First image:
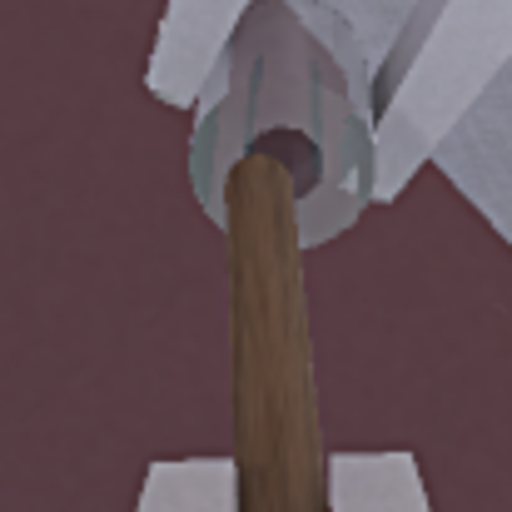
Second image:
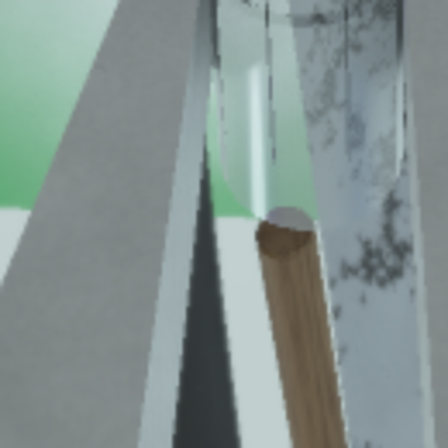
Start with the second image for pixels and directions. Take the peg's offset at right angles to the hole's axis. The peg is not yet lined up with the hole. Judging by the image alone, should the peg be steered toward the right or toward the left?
Toward the right

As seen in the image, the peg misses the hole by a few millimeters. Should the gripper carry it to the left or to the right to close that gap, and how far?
To the right, 2.7 mm

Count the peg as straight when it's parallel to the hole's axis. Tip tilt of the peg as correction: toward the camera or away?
As correction, the tip should be tilted 2° away from the camera.

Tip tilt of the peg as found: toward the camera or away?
As found, the tip is tilted 2° toward the camera.

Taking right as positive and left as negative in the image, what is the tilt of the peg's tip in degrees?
-5°

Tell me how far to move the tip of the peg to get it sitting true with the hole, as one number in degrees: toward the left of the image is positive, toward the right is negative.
-5°

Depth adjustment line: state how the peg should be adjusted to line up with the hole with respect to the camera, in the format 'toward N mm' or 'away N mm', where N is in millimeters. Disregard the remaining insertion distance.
away 0.7 mm

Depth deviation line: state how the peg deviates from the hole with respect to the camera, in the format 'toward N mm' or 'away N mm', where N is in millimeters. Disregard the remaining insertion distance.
toward 0.7 mm
